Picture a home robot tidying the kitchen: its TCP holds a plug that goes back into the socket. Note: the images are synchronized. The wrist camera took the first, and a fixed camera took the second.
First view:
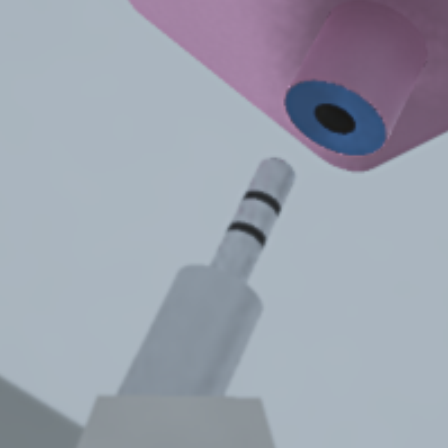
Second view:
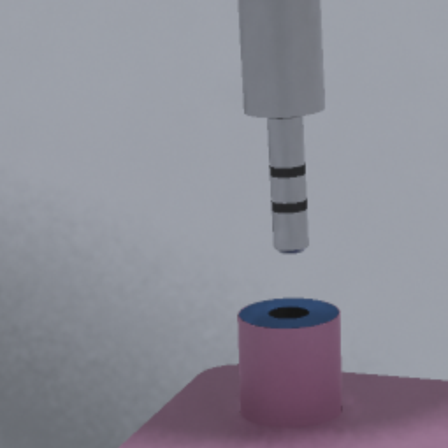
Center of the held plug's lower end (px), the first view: [279, 166]
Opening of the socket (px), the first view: [335, 118]
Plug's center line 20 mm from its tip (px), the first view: [191, 352]
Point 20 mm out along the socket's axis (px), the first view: [244, 291]
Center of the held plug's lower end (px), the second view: [291, 251]
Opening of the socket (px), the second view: [288, 313]
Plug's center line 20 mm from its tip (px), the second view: [281, 48]
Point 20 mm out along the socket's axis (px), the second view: [283, 117]
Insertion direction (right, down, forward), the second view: [0.05, 0.94, 0.34]
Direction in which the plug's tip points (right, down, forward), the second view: [0.07, 0.95, 0.30]
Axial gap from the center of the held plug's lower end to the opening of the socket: 7.2 mm
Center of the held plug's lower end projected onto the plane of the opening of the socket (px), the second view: [293, 320]
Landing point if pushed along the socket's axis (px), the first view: [310, 108]

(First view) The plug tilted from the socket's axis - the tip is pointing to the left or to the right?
Left

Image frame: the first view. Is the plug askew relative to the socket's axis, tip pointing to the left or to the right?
Left

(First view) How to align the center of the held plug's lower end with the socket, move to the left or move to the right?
Right

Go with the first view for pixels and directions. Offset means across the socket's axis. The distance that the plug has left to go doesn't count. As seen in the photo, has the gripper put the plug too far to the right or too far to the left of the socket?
It has put it too far to the left.

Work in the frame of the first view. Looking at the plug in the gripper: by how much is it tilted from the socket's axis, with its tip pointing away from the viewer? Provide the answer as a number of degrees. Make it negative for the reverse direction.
1

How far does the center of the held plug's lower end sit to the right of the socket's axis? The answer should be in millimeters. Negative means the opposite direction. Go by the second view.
0.4

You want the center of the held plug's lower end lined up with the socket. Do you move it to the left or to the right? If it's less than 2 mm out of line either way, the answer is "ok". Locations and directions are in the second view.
ok
